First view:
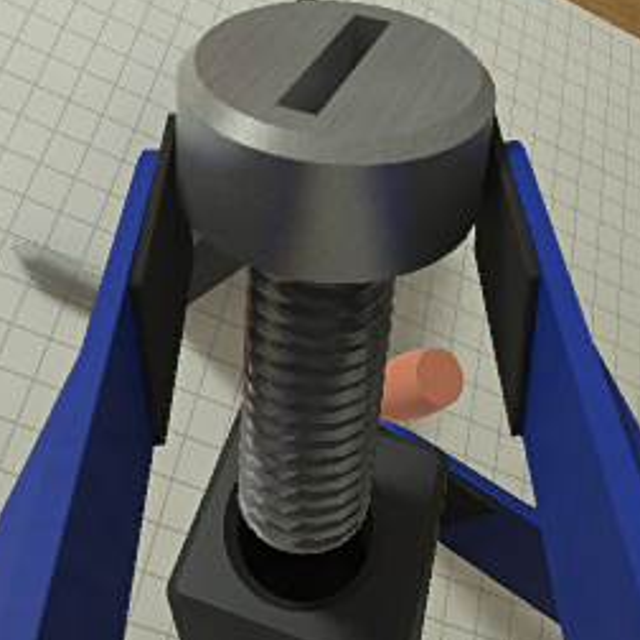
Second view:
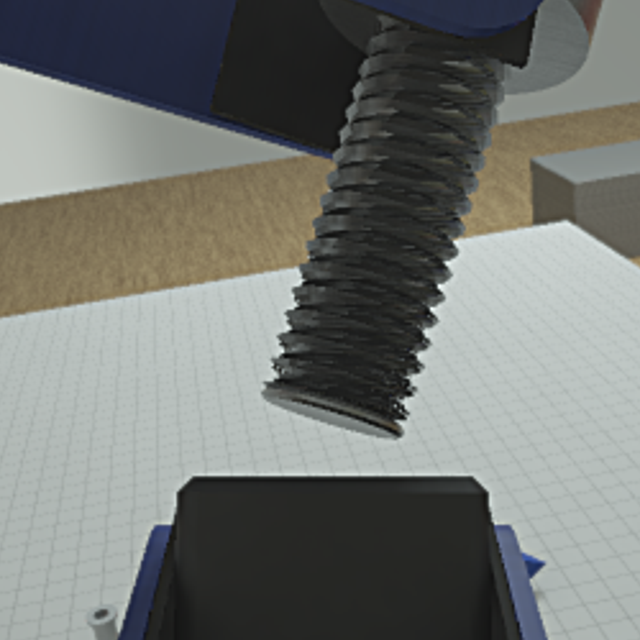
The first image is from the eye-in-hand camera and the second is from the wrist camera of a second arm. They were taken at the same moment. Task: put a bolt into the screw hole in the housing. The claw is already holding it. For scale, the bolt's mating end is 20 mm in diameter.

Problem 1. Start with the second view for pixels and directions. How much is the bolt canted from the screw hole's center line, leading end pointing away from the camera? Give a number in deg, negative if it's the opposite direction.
-1

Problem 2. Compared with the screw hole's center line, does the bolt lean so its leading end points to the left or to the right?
Left

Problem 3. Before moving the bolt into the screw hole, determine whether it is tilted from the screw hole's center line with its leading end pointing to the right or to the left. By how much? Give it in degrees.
Left, 17°

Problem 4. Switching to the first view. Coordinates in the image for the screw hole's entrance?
x=305, y=520

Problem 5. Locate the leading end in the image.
x=304, y=496

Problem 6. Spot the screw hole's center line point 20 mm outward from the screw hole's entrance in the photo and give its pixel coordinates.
x=302, y=461

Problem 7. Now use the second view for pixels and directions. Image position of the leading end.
x=331, y=419

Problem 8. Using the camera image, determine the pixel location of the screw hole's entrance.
x=328, y=478

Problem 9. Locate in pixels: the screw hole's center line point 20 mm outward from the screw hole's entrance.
x=328, y=324

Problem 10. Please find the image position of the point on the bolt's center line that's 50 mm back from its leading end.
x=437, y=66

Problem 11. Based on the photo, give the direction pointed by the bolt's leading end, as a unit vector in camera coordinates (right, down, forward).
[-0.29, 0.95, -0.12]

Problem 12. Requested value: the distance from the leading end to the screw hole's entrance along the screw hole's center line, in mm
7.7 mm

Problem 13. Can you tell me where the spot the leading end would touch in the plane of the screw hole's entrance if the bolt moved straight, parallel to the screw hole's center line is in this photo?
x=331, y=478

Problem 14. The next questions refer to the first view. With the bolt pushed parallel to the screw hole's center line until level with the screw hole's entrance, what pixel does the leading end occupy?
x=305, y=518

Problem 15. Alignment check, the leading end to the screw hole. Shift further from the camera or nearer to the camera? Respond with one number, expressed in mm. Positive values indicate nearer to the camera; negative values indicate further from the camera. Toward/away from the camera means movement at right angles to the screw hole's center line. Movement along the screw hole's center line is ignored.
+0.3

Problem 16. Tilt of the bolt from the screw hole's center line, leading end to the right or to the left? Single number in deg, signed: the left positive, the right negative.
+5

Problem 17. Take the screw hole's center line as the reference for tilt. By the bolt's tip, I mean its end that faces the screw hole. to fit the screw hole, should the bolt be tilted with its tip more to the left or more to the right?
right
